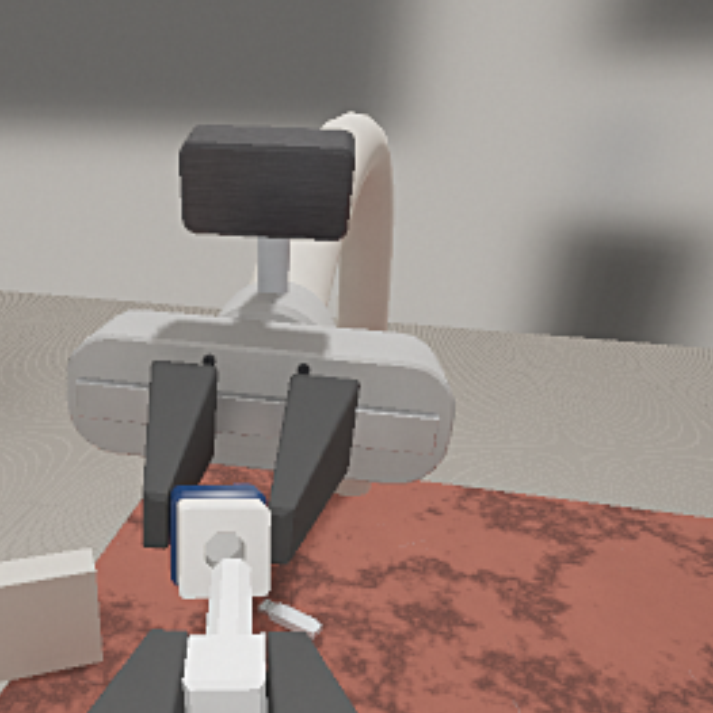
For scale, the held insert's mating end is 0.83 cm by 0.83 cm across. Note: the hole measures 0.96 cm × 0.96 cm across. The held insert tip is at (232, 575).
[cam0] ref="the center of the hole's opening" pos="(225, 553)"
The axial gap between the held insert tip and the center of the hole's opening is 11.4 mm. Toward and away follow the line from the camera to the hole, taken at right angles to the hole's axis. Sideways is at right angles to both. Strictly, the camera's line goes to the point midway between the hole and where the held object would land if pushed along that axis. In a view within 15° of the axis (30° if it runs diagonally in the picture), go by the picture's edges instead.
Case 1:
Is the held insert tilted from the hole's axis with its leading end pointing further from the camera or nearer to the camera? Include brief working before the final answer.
Leading end at (232, 575)
30 mm back along its center line: (228, 665)
If it were straight, that would be at (255, 629)
The difference has a component of 23.8 px further from the camera
At about 5.55 px/mm, that's 23.8 / 5.55 = 4.3 mm
Its tail end leans asin(4.3 / 30) = 8° that way, so its leading end points nearer to the camera
So: nearer
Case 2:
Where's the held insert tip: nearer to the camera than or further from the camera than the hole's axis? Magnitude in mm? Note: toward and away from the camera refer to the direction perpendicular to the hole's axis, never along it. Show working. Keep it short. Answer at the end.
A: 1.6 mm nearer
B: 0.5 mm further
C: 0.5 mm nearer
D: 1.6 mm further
Leading end at (232, 575), hole at (225, 553)
Gap along the axis ≈ 11.4 mm
Pushed straight in, it lands at (225, 560)
Its miss has a component of 6.8 px further from the camera
Scale that way ≈ 4.17 px/mm
Offset = 6.8 / 4.17 = 1.6 mm
So: D
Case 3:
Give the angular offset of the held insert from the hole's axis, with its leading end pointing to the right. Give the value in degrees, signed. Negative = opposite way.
13
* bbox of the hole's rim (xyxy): [204, 532, 245, 573]
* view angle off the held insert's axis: 30 degrees
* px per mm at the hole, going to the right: 4.3
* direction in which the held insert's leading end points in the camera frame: [0.02, -0.31, 0.95]
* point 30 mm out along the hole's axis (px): (244, 597)
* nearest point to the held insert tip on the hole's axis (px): (231, 567)
